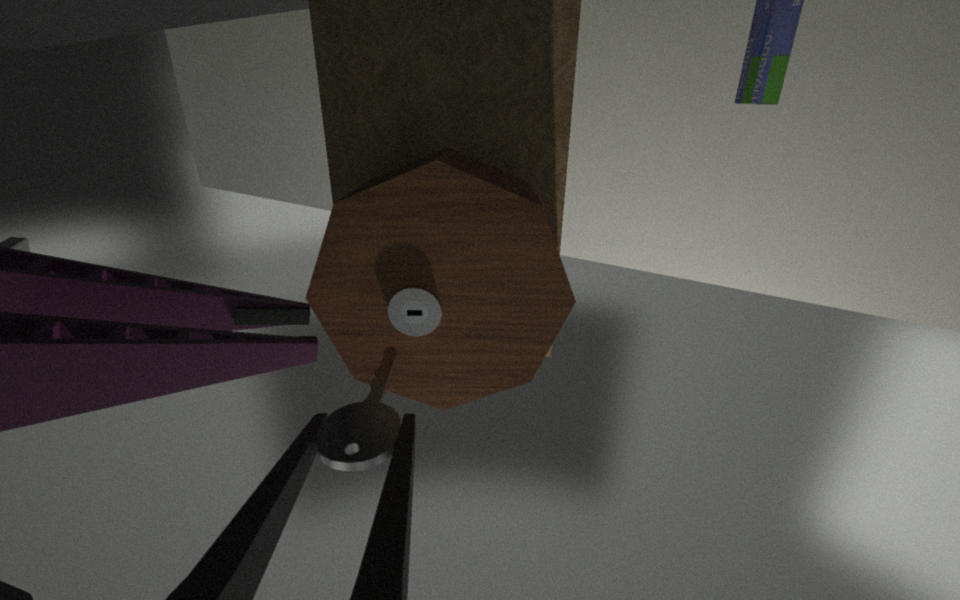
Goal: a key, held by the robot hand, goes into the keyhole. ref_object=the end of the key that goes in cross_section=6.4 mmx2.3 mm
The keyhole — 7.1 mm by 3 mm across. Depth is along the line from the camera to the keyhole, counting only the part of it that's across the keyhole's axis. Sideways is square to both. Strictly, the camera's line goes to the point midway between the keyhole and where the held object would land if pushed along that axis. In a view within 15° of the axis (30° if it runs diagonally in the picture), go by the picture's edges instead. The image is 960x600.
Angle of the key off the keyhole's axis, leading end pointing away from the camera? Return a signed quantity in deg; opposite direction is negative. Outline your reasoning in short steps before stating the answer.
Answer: If it were straight, the key would be seen about 33° from end-on
It's seen about 38° from end-on
Its rear end leans 38 - 33 = 5° away from the camera, so its leading end points towards the camera
Answer: -5
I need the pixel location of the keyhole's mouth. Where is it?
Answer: (414, 312)
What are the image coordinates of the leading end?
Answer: (391, 348)
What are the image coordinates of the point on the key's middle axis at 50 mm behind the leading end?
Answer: (354, 448)
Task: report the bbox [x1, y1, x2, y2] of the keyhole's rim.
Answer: [406, 309, 422, 315]
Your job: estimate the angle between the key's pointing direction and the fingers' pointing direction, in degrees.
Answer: 6°
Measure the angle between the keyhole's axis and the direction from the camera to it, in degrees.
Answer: 28°
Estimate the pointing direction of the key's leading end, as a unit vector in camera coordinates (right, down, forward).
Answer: [0.04, -0.46, 0.89]
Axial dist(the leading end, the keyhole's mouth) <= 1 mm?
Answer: no
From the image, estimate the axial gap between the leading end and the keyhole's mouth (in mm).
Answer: 32.5 mm
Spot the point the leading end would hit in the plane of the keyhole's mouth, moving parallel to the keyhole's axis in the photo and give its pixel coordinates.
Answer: (404, 312)
